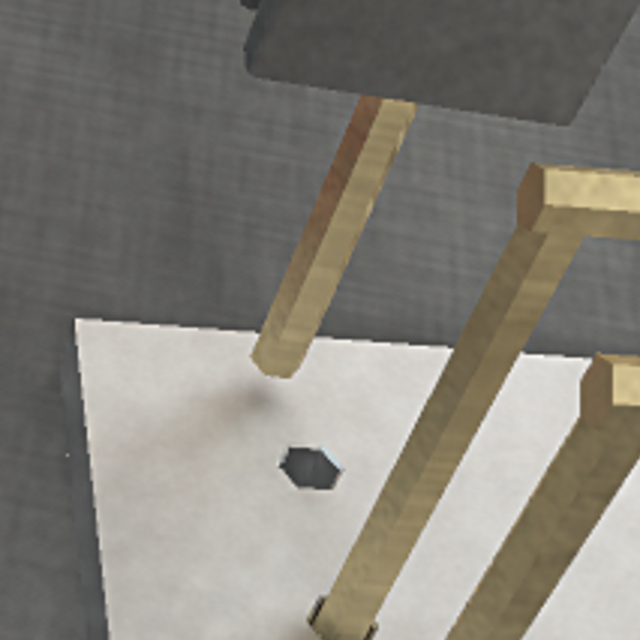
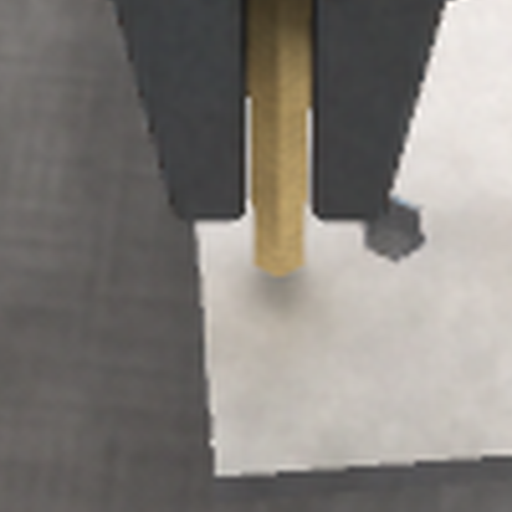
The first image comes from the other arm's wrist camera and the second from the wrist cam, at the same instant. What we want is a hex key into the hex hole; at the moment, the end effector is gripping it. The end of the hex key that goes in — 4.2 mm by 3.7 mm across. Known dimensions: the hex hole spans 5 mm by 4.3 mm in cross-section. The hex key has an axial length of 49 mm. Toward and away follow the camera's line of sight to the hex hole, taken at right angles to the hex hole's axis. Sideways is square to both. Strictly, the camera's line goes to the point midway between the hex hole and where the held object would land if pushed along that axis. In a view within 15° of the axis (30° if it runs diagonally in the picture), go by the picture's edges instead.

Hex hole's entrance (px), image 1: (310, 465)
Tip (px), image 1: (274, 363)
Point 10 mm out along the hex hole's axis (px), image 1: (349, 380)
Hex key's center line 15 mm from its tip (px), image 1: (335, 224)
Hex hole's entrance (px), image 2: (394, 227)
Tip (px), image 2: (278, 252)
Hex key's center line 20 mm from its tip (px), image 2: (279, 125)
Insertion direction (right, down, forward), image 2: [-0.02, 0.49, 0.87]
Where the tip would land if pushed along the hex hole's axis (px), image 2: (277, 264)
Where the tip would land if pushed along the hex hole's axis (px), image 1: (266, 382)
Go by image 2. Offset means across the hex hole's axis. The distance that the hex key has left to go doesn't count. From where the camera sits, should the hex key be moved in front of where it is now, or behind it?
behind
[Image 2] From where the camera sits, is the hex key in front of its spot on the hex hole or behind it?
in front
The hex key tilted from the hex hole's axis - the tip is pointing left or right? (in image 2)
Right
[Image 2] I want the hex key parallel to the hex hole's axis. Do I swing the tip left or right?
Left
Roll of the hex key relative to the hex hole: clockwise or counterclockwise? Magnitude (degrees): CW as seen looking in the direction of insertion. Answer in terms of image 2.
5 deg clockwise
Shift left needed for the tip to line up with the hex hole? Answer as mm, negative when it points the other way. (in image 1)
-5.8
